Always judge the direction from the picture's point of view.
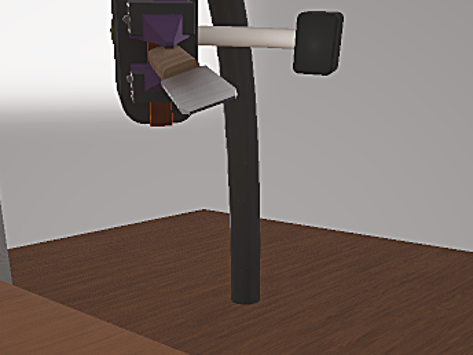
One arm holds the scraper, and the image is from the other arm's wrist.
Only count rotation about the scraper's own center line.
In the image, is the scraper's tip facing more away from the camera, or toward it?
toward

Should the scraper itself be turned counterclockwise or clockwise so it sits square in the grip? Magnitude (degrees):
clockwise, 18 degrees

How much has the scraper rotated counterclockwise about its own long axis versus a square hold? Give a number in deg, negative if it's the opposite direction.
+18
